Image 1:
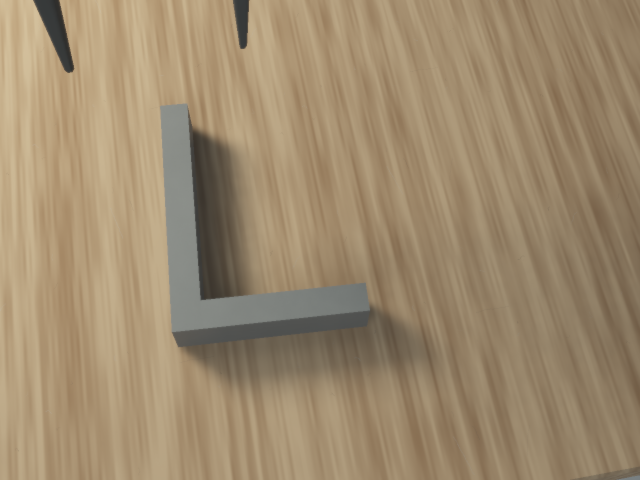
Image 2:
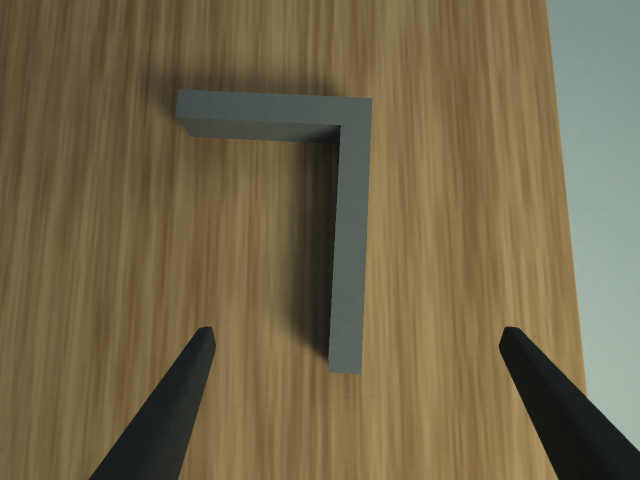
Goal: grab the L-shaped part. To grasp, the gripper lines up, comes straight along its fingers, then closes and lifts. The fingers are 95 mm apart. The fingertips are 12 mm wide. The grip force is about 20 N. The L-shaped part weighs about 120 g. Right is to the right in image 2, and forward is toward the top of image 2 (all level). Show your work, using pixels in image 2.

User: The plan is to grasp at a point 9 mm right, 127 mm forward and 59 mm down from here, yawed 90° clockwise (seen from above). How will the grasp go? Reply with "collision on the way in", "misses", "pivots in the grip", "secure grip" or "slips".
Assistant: Open fingertips: (360, 3) and (364, 167)
Their height above the table: 56 mm
Way in: clear.
Between the pads: nothing. They close 37 mm to the side of it.
Answer: misses
